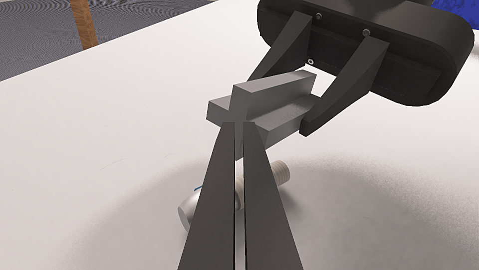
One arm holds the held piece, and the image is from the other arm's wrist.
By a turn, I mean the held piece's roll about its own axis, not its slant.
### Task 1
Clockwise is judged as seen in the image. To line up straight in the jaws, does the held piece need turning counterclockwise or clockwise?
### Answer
Clockwise
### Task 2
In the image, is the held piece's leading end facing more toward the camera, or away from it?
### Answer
Toward
